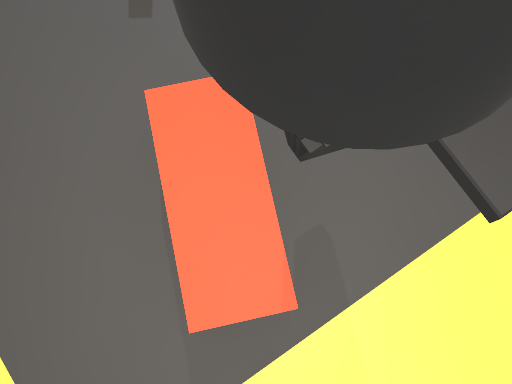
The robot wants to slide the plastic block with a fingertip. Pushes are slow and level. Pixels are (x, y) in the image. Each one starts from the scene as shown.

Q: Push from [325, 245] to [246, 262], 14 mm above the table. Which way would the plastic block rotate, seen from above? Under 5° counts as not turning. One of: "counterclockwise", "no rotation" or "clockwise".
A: clockwise

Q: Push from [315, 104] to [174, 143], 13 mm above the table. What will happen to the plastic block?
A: It slides, and turns counterclockwise by about 40° (seen from above).

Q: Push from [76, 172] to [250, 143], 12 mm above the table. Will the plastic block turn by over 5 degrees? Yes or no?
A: Yes

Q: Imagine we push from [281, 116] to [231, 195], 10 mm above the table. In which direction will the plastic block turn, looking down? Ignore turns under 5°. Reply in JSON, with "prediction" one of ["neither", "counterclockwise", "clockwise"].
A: {"prediction": "counterclockwise"}

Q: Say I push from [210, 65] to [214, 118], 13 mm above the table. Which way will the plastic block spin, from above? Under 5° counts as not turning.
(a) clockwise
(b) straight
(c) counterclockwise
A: b

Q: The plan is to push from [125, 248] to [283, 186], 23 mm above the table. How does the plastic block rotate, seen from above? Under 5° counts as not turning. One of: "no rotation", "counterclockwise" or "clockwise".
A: counterclockwise

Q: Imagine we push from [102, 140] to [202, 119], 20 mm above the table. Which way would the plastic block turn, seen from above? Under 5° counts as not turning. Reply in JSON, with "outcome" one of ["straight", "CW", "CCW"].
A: {"outcome": "CW"}

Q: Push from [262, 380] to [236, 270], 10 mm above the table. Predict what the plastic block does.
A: It slides along with almost no turn.
